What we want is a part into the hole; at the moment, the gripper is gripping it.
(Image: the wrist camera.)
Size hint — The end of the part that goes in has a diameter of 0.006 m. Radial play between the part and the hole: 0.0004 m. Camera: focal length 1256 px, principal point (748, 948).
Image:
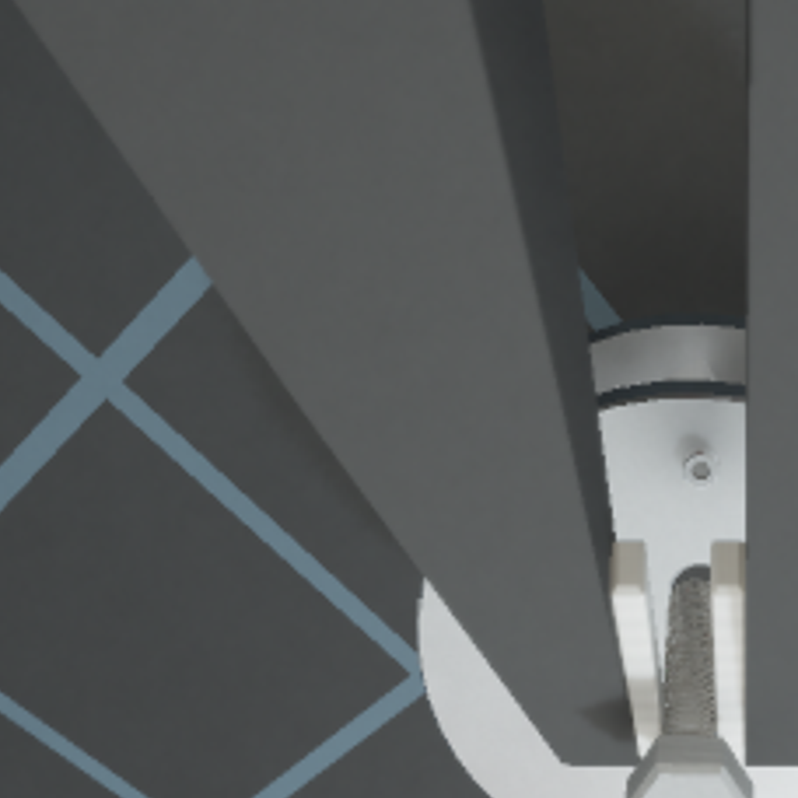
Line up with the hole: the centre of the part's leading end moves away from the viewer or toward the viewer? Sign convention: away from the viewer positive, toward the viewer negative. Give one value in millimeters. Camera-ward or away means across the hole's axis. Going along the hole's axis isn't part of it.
+8.3

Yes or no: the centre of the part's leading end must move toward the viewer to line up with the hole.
No

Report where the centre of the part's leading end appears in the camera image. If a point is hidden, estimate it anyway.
(696, 603)

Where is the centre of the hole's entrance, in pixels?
(700, 593)

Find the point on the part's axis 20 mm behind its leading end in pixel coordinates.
(692, 714)

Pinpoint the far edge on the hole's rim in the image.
(699, 619)

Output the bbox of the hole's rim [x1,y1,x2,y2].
[672, 567, 729, 619]

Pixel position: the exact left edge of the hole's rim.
(672, 592)

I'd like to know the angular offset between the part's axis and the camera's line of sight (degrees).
29

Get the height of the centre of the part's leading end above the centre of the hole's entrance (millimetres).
17.1

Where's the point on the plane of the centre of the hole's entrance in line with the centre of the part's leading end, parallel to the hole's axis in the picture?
(699, 526)
